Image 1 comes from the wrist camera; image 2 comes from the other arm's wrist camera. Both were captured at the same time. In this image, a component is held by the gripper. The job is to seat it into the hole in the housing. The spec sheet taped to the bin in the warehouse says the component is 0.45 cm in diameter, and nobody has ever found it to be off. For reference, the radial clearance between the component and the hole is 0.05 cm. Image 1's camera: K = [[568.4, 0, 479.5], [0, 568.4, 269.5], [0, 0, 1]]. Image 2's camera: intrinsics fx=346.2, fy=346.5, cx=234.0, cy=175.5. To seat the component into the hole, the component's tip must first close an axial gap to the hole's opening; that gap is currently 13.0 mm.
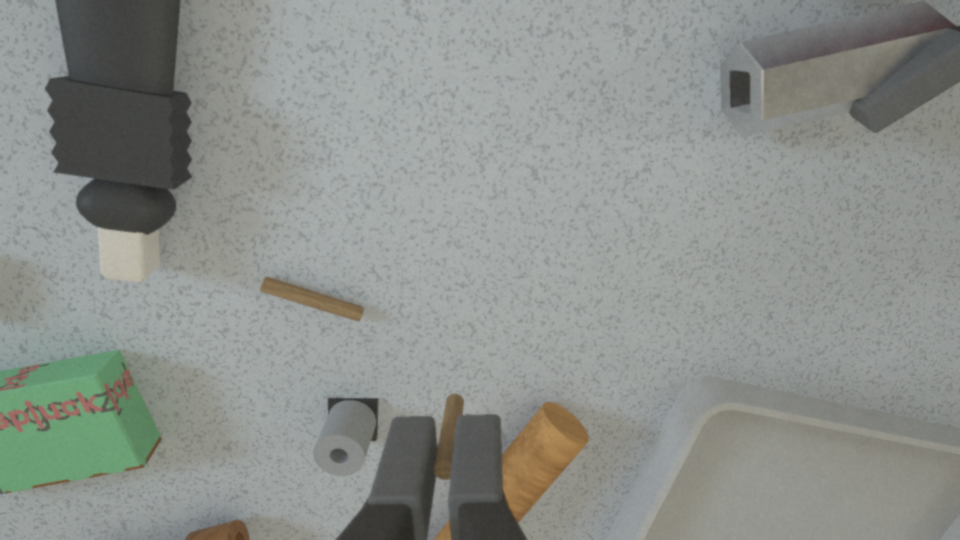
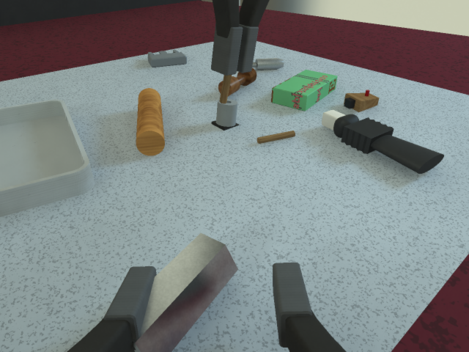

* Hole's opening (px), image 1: (338, 455)

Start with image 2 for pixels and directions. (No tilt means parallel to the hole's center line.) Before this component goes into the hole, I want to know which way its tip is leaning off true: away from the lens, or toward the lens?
Away from the lens

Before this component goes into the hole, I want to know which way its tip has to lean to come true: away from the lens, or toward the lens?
Toward the lens
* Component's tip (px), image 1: (455, 401)

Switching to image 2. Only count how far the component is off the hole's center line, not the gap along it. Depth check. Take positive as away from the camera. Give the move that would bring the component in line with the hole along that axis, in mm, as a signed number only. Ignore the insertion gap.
+45

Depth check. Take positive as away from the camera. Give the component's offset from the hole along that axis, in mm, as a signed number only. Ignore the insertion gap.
-45

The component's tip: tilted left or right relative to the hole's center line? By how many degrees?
Left, 5°

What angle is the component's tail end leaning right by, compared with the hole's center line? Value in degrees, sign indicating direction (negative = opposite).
5
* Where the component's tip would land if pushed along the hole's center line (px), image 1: (458, 372)
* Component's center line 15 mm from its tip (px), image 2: (227, 78)
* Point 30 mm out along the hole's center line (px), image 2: (231, 59)
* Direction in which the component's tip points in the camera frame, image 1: [0.03, -0.27, 0.96]
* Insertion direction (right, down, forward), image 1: [0.02, -0.38, 0.92]
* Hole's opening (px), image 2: (227, 101)
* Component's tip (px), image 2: (222, 102)
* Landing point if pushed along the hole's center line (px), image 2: (221, 122)

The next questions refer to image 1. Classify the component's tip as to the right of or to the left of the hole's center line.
Right
